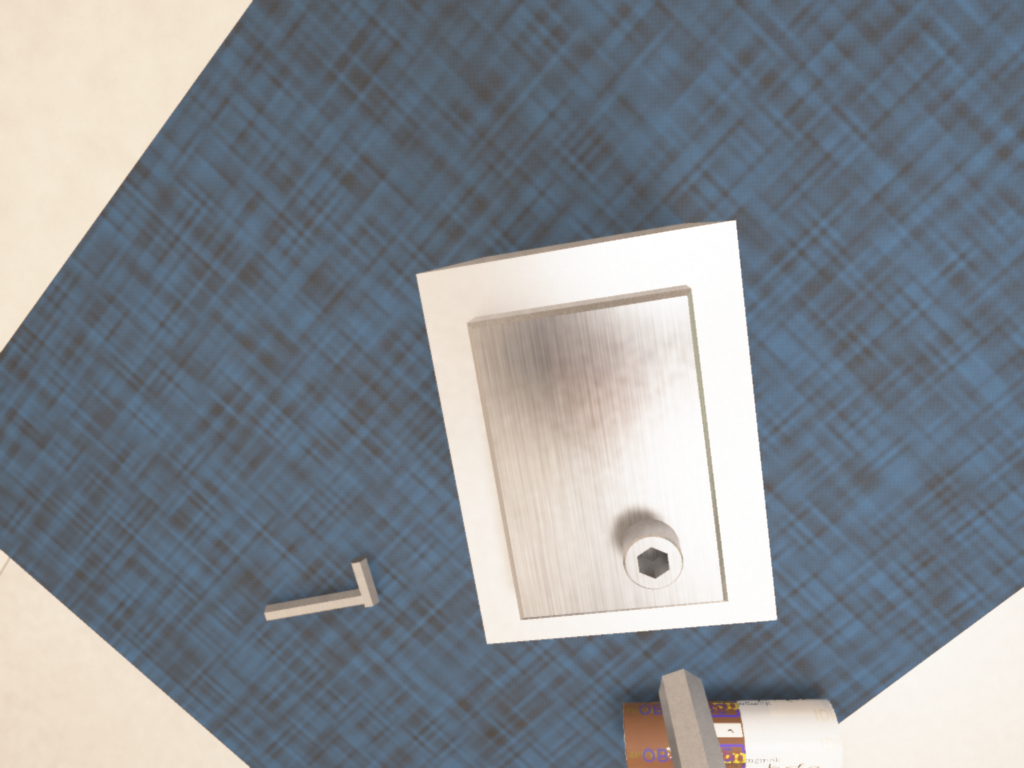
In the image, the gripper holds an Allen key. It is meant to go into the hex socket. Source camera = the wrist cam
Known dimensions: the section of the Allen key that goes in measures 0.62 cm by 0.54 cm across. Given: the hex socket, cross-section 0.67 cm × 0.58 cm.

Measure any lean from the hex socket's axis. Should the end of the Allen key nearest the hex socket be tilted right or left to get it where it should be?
right
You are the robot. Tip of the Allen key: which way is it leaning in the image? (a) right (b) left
b
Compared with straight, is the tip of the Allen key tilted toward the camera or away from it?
The tip is tilted 10° toward the camera.
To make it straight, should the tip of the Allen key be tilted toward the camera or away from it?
The tip should be tilted 10° away from the camera.
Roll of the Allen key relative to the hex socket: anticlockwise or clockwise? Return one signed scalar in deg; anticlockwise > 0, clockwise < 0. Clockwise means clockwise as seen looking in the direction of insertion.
-15
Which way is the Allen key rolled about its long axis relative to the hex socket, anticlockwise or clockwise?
Clockwise
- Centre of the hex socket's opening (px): (653, 563)
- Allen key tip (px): (679, 684)
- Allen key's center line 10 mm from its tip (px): (693, 744)
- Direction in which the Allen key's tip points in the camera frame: [0.04, -0.37, 0.93]
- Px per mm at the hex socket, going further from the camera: 4.9
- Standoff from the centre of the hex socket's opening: 37 mm
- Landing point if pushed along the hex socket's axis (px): (658, 562)
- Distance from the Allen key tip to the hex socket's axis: 1 mm
